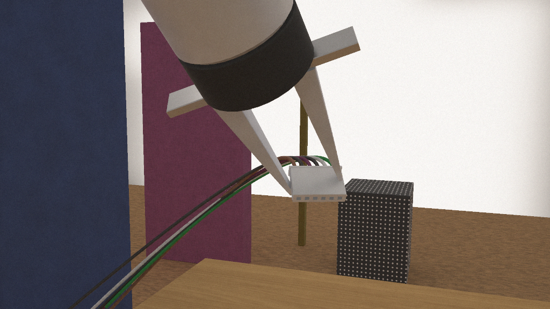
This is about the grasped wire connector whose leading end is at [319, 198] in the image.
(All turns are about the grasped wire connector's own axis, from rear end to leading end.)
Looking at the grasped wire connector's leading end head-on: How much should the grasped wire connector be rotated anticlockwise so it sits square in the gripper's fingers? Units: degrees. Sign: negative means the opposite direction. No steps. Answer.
24.6
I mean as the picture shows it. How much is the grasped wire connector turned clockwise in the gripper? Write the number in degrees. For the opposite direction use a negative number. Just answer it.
24.6
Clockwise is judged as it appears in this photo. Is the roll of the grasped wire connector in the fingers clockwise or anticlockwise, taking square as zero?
clockwise
